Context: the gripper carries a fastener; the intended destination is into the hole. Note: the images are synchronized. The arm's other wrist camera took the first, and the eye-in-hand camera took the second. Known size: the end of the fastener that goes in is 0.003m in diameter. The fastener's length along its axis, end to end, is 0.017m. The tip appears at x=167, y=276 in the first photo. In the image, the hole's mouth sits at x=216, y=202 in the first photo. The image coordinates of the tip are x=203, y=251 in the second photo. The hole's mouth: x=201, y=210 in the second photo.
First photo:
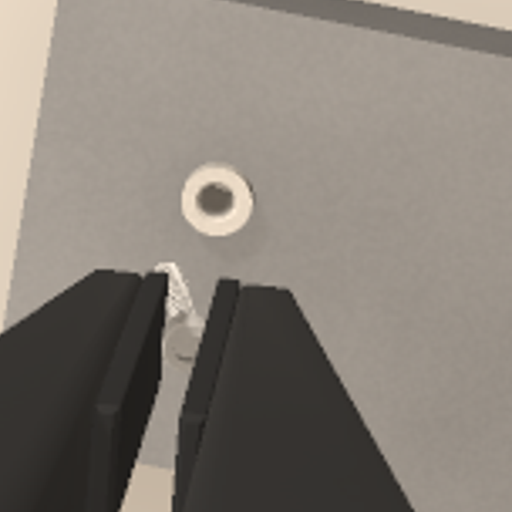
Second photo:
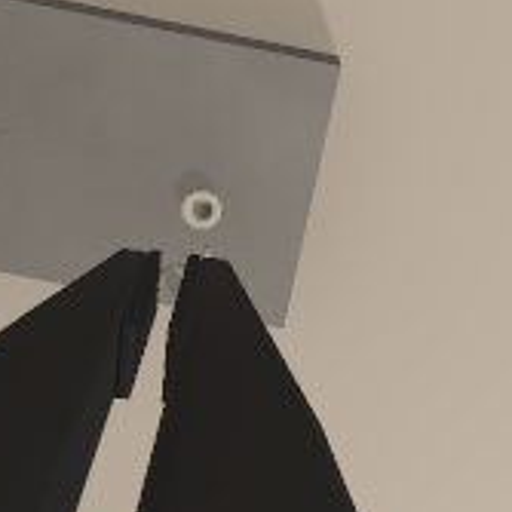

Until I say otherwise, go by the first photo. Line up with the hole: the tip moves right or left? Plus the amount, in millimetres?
2 mm right

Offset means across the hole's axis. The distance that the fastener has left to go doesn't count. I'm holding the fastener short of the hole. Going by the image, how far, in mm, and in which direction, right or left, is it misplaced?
2 mm, left

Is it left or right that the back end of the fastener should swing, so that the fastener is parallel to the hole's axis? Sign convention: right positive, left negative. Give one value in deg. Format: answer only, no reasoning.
-12

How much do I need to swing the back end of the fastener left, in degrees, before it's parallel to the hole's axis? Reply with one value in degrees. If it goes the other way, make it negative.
12
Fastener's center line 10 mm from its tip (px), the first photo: x=179, y=317
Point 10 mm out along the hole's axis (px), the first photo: x=207, y=232
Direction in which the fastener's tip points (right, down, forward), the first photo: [-0.18, -0.27, 0.95]
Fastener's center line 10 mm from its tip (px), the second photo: x=184, y=269
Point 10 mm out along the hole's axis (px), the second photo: x=197, y=225
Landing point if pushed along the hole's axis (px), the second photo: x=213, y=211
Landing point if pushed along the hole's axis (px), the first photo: x=194, y=199
